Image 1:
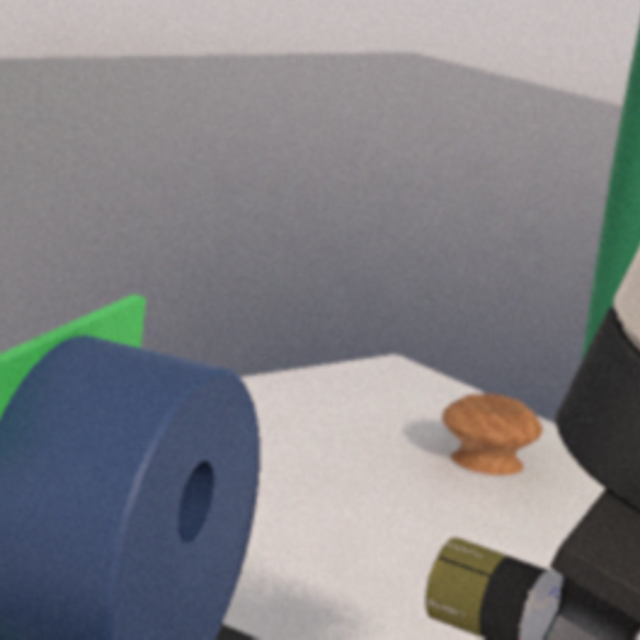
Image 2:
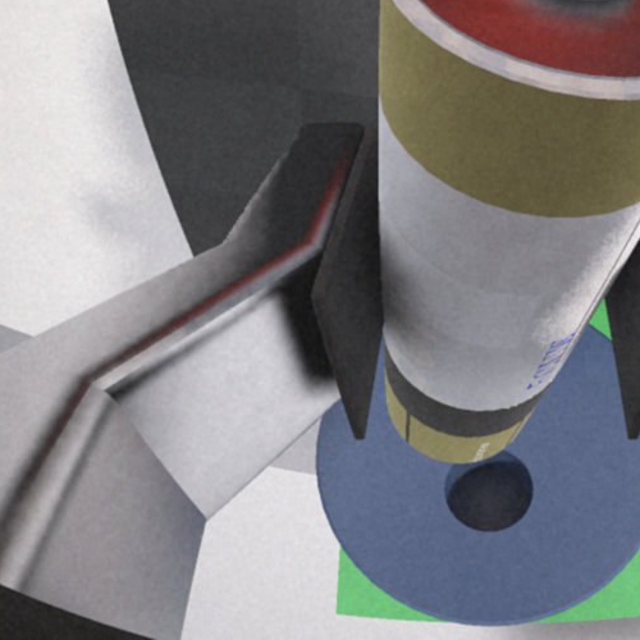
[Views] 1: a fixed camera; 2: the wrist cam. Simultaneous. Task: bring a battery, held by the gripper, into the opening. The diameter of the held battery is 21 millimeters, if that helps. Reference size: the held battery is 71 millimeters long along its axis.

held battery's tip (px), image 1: (443, 577)
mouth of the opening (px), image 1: (196, 501)
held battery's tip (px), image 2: (457, 395)
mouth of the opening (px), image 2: (488, 489)
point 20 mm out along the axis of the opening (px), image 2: (487, 475)
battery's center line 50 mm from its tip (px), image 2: (513, 186)
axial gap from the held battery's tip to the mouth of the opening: 67.3 mm
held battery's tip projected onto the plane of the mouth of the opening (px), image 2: (473, 475)
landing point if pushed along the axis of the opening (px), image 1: (201, 509)

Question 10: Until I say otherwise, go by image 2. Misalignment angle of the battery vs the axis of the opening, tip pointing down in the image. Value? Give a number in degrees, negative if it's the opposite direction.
1

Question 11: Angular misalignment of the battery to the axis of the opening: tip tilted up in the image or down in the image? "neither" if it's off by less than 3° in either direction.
neither

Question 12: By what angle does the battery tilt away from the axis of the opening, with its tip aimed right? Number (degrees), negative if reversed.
-8

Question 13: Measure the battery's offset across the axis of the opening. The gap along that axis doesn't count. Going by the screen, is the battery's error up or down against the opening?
The error is up on the screen.

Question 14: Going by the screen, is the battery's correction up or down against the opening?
The correction is down on the screen.

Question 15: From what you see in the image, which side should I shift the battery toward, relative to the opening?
The right

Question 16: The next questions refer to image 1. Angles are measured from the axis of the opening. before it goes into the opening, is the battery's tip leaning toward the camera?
no

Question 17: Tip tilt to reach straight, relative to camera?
7° toward the camera.
